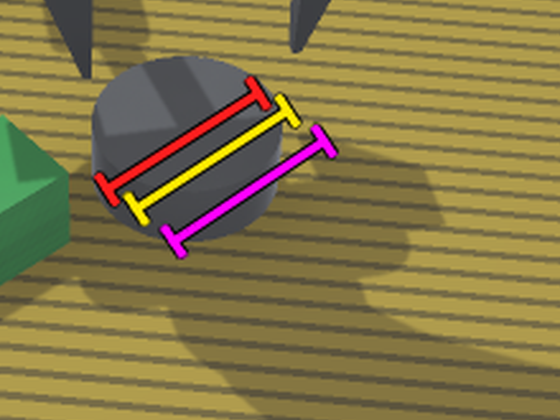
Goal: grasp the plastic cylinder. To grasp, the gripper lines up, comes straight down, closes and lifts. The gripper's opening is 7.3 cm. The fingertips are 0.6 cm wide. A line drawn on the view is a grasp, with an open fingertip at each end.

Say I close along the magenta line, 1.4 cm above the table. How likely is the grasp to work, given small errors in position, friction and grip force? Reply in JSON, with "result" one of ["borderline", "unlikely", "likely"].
{"result": "unlikely"}
